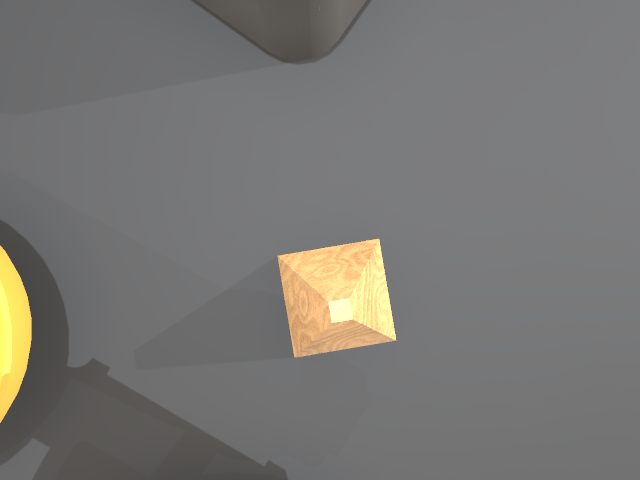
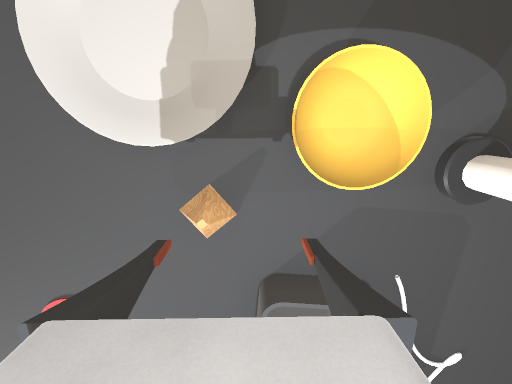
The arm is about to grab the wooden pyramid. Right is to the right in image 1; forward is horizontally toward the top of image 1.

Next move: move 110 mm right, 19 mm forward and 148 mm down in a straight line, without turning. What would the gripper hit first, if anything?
Nothing
